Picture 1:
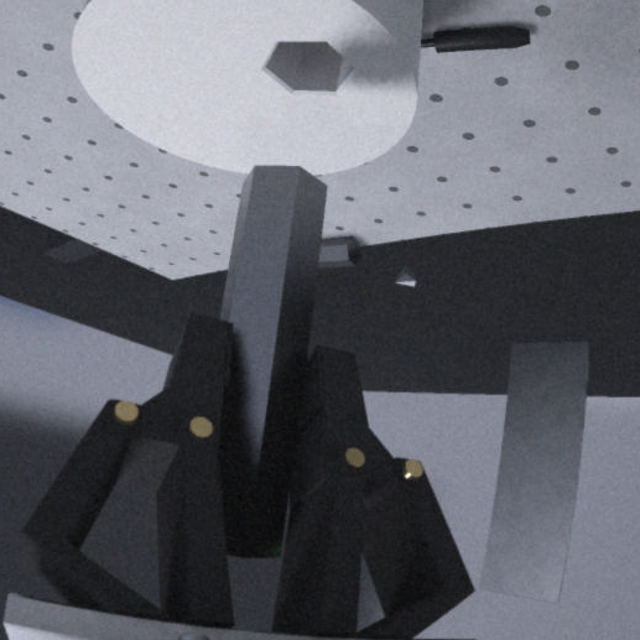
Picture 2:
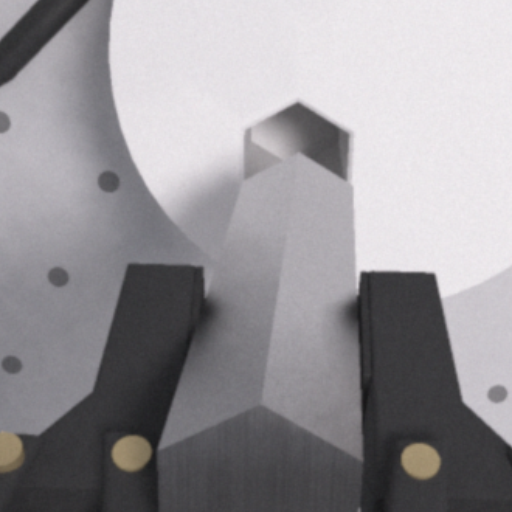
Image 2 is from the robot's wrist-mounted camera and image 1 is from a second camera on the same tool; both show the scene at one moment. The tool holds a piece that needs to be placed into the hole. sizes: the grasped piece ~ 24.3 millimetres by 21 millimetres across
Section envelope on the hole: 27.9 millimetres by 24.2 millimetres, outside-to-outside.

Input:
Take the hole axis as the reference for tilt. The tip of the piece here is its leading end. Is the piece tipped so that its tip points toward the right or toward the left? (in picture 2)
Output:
Its tip points toward the right.
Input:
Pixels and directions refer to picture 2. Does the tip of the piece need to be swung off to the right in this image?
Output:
No.
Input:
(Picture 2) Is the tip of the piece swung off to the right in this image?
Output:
Yes.
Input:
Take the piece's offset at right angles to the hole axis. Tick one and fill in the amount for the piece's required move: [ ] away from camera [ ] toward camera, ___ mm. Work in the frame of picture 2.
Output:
Away from camera, 1.2 mm
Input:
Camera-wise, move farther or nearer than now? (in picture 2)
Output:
Farther
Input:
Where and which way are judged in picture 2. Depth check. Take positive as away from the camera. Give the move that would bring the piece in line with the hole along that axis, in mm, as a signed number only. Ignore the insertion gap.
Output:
+1.2
